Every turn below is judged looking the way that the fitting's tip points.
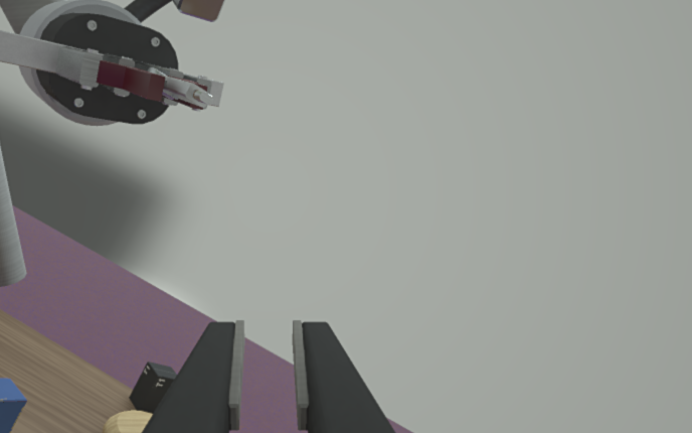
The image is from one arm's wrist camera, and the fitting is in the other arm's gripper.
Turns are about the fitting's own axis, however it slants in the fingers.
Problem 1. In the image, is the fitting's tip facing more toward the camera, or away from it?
Toward

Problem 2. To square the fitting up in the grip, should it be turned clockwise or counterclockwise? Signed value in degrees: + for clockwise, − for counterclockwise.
18

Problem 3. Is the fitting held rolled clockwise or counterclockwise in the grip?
Counterclockwise
